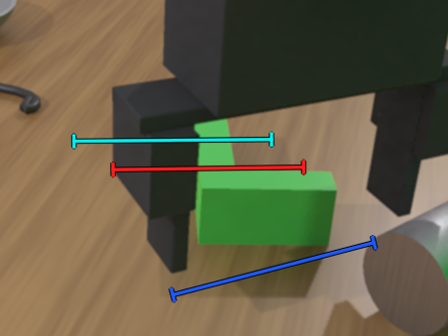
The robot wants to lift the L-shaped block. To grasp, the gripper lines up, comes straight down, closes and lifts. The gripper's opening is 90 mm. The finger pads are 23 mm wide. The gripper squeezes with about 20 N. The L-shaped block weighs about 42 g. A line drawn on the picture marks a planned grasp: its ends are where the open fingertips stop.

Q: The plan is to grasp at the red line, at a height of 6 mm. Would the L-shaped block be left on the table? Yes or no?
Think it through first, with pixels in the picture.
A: Open fingertips: (113, 169) and (303, 167)
Way in: clear.
The fingers overlap it by 22 mm from their tips.
Width at the pads: 15 mm
Once gripped, the pads press on it head-on.
Weight: about 42 g
Center of mass: (236, 183), 28 mm horizontally from the middle of where it's gripped
The pads can hold that.
Answer: No
